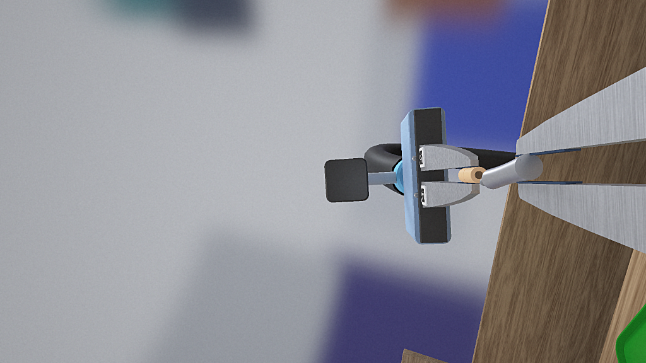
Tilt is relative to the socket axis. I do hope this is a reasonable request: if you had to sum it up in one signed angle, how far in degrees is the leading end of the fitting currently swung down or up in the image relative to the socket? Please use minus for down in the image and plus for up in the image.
-7°

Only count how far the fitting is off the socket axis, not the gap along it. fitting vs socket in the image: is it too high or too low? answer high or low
low

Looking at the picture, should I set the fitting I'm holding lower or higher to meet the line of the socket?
higher

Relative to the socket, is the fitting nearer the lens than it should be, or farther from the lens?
Nearer
